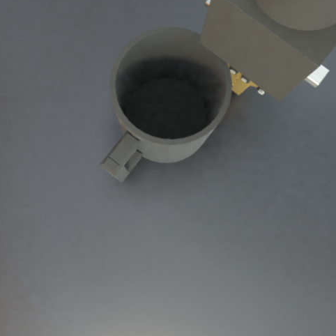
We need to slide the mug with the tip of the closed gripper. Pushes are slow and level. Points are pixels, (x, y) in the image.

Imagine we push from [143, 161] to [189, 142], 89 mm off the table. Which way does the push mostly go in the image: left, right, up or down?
right

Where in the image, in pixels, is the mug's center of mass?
[162, 112]

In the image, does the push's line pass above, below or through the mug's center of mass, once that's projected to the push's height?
Below it

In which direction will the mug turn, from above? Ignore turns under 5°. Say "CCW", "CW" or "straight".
CCW
